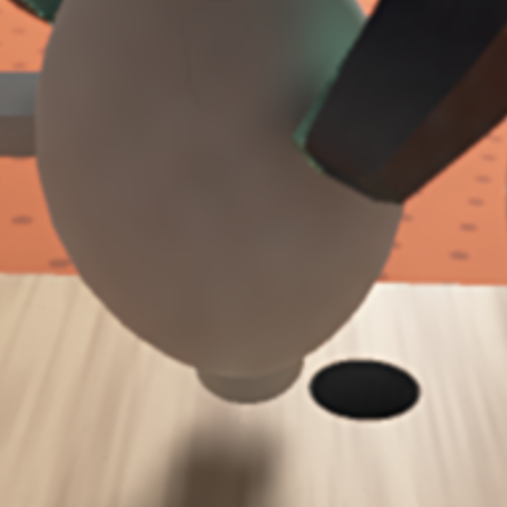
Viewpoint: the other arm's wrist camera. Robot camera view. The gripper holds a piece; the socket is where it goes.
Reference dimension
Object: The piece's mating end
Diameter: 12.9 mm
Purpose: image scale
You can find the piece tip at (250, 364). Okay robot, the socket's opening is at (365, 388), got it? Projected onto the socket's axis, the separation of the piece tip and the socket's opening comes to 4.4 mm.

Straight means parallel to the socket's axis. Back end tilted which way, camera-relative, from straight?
Toward the camera.
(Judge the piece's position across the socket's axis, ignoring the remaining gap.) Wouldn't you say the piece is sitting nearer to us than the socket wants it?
Yes
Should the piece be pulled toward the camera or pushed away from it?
pushed
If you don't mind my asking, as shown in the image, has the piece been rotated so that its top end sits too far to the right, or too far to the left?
Its top end sits 2° too far to the left.
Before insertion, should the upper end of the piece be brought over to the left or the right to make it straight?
right
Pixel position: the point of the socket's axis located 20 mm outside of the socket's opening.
(374, 245)
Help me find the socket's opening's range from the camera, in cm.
13.4 cm
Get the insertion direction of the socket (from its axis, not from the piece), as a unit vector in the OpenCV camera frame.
[-0.12, 0.84, 0.53]
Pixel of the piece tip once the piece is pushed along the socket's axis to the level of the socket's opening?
(250, 394)
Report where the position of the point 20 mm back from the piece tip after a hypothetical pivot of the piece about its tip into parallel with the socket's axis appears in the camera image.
(250, 211)
